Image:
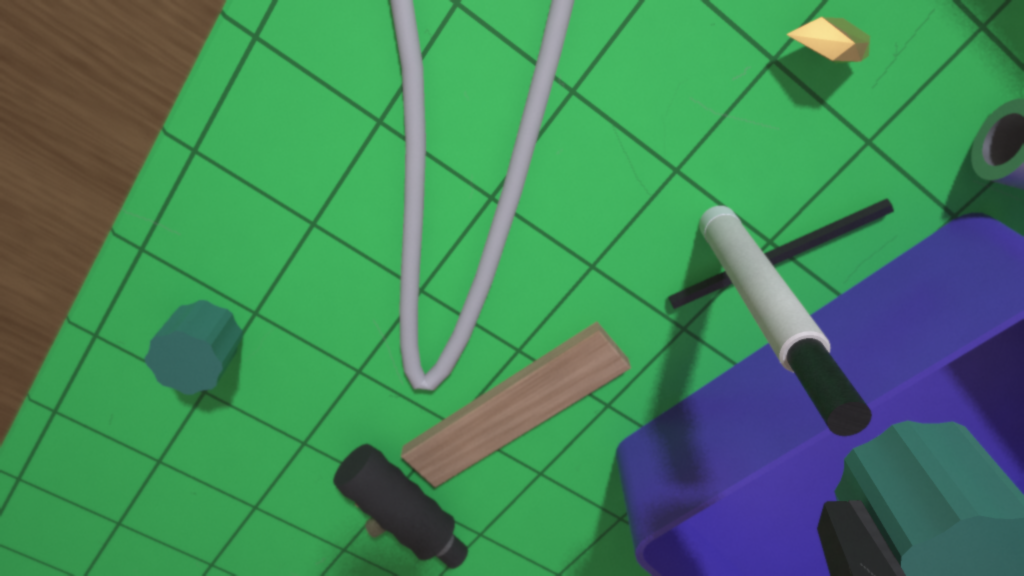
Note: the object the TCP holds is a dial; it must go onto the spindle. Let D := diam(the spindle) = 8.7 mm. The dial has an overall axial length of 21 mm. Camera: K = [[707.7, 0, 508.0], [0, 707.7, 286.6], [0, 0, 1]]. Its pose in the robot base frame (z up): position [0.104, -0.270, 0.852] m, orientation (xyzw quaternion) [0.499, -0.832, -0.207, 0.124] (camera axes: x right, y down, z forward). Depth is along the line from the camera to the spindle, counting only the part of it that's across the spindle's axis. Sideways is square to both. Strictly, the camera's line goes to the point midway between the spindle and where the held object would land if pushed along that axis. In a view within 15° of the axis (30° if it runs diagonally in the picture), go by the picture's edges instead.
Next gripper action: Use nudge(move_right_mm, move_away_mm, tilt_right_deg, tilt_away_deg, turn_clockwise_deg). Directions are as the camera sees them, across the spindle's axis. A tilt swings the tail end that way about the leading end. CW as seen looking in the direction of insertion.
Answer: nudge(-3.0, 3.0, 1, 1, 0)
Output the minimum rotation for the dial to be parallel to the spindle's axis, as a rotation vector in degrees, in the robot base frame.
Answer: [1, 0, 0]
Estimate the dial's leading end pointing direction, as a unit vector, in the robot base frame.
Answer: [-0.01, -0.01, -1.00]
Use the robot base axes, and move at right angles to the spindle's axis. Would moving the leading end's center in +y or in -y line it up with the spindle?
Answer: +y
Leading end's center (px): [908, 475]
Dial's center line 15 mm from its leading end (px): [955, 544]
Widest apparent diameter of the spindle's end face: 46 px
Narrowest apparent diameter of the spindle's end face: 32 px
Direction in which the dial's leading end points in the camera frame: [0.02, -0.47, 0.88]
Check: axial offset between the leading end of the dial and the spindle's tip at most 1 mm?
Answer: No
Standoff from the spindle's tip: 0.0205 m
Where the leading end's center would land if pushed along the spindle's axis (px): [856, 402]
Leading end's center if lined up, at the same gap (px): [899, 493]
